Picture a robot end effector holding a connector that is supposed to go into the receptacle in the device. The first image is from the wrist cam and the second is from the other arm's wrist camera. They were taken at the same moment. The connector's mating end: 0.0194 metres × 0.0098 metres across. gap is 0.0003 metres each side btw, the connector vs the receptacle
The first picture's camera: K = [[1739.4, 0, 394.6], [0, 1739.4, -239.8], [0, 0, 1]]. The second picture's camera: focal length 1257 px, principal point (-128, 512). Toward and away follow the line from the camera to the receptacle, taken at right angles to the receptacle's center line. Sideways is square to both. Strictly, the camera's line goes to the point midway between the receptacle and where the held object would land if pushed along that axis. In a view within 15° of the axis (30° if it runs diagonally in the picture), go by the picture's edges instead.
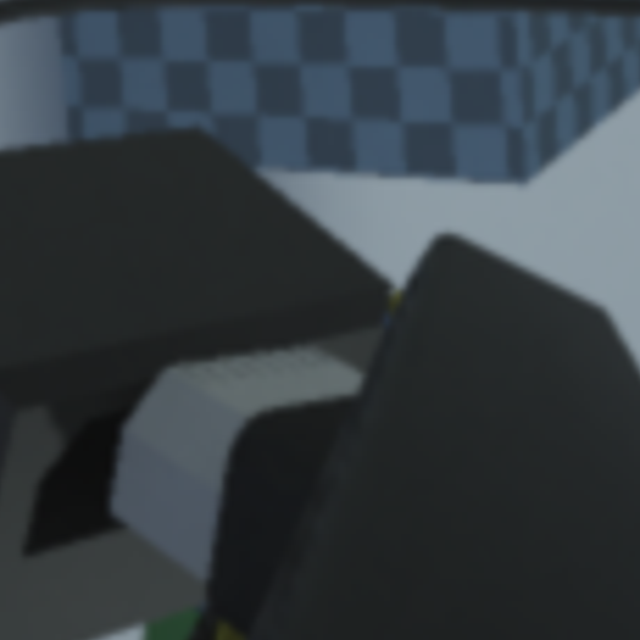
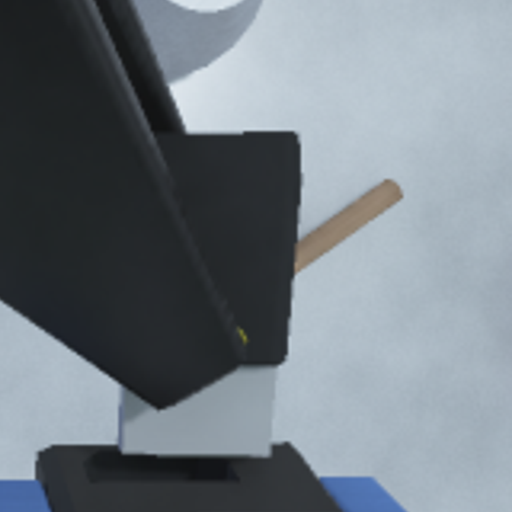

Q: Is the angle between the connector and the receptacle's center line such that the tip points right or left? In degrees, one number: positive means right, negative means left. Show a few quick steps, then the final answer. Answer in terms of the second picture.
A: Tip at (189, 448)
30 mm back along its center line: (204, 225)
If it were straight, that would be at (214, 232)
The difference has a component of 10.6 px left
At about 7.98 px/mm, that's 10.6 / 7.98 = 1.3 mm
Its rear end leans asin(1.3 / 30) = 2° that way, so its tip points right
Final answer: +2
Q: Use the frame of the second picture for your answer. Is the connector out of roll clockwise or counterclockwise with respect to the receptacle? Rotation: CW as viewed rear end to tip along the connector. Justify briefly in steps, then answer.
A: Across its tip, its midline runs from (117, 447) to (261, 449)
Matched to the receptacle, that would run from (118, 448) to (259, 448)
So it's rolled about 4° clockwise
Final answer: Clockwise
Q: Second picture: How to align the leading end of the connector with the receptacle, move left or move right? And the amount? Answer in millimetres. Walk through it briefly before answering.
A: Tip at (189, 448), receptacle at (156, 465)
Gap along the axis ≈ 1.2 mm
Pushed straight in, it lands at (188, 456)
Its miss has a component of 30.3 px right
Scale that way ≈ 7.5 px/mm
Offset = 30.3 / 7.5 = 4.0 mm
Final answer: Left, 4.0 mm
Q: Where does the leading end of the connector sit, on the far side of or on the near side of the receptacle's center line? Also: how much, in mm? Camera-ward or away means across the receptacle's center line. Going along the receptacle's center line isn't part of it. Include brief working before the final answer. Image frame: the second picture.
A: The second picture: tip at (189, 448), receptacle at (156, 465)
The first picture: tip at (228, 421), receptacle at (156, 461)
Let g be the gap along the axis, d the offset away from the second picture's camera, and s the offset to the right in the second picture
s ≈ 4.0 mm
In the second picture it looks 2.7 mm out along the axis: 0.91 g + 0.41 d - 0.01 s = 2.7
In the first picture it looks 5.5 mm across the axis (right is positive): 0.86 d + 0.51 s = 5.5
Solving: g = 1.2 mm, d = 4.0 mm
Final answer: Far side, 4.0 mm
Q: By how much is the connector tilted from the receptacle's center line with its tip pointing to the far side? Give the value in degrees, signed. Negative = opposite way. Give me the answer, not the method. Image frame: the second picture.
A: -12
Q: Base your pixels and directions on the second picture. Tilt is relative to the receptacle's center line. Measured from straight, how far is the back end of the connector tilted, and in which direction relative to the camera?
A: 12°, away from the camera
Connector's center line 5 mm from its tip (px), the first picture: (271, 447)
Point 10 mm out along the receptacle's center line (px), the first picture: (235, 547)
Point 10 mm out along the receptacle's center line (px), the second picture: (164, 396)
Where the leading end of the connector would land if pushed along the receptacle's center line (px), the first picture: (219, 412)
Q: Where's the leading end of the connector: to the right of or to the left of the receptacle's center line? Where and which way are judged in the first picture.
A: Right
